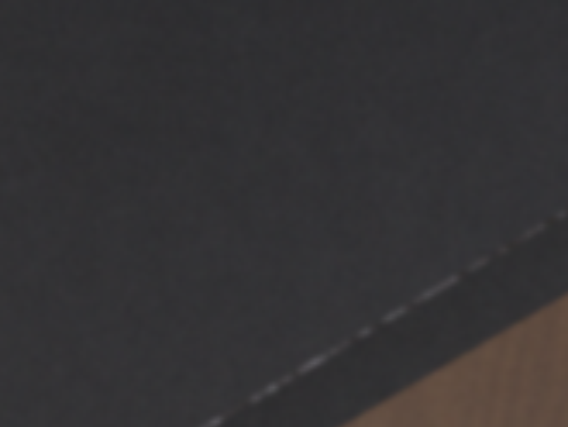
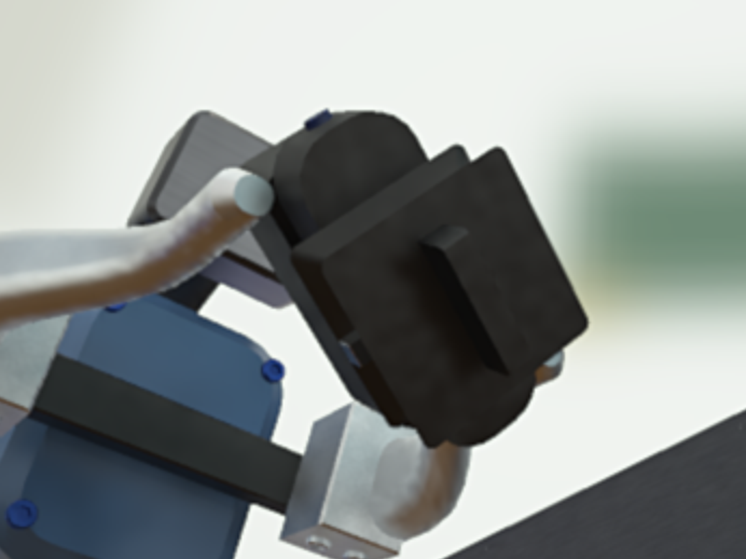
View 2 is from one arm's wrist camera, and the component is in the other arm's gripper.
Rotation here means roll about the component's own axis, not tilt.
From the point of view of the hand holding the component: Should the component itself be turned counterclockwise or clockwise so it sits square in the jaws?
clockwise
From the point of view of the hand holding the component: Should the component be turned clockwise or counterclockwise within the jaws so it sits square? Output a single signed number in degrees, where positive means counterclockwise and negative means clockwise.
-31
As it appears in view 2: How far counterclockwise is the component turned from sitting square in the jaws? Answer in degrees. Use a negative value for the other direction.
-31
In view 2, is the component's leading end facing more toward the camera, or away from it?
toward
